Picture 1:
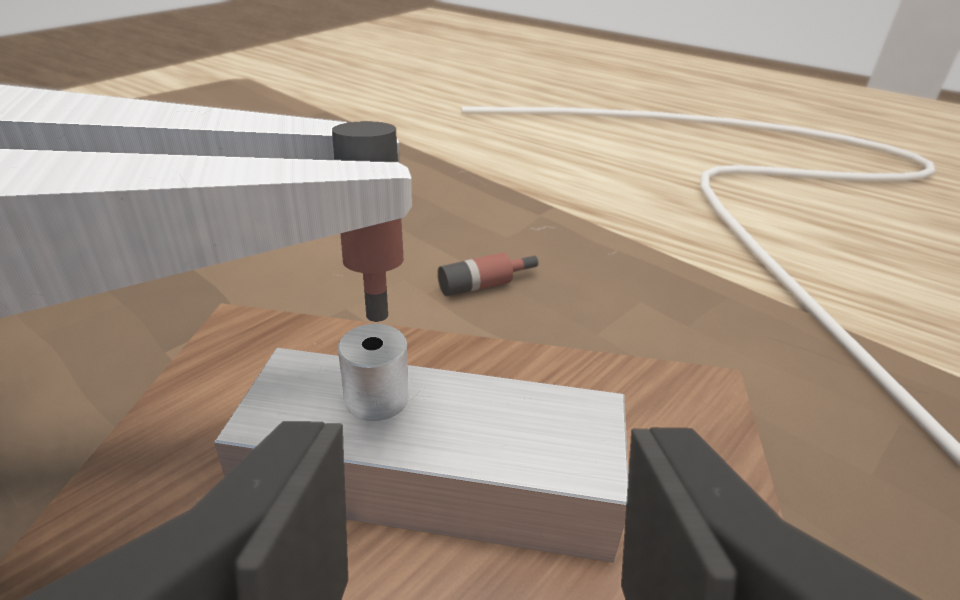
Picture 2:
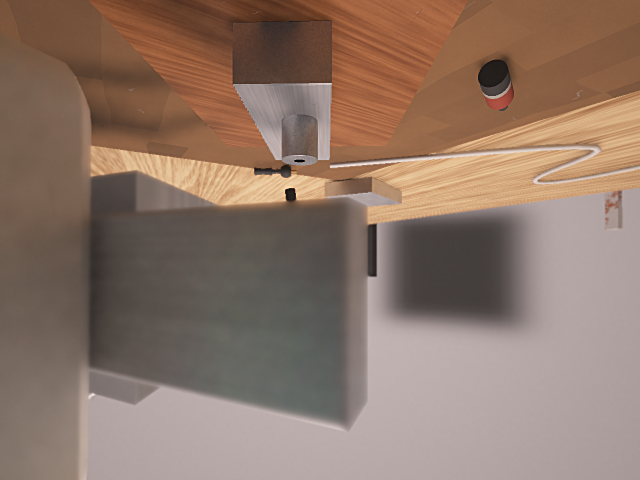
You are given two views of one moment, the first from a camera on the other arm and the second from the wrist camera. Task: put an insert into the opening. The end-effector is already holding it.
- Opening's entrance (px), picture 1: (372,343)
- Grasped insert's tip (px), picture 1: (377,316)
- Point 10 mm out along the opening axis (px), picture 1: (369,309)
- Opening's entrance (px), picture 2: (299,161)
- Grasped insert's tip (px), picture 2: (290,189)
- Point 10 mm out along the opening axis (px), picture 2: (299,183)
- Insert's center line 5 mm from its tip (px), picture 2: (291,199)
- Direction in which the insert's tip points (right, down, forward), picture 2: [-0.10, -0.99, 0.05]
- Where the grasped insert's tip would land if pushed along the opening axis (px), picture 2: (290,163)
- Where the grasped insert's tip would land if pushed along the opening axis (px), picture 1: (380,358)
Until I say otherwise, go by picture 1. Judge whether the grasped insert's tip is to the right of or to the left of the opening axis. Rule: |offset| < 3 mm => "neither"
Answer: neither
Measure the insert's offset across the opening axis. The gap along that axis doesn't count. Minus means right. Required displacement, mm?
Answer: 1.6 mm
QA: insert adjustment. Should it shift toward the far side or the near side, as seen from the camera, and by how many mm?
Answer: Far side, 5.5 mm
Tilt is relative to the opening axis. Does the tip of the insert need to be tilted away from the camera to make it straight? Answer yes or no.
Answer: yes
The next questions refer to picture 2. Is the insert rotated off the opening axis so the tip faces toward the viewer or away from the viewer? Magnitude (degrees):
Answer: Away, 3°
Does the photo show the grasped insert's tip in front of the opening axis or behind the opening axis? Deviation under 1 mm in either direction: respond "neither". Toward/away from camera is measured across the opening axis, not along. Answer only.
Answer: Behind
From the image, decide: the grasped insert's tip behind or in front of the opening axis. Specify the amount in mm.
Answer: Behind, 3.7 mm
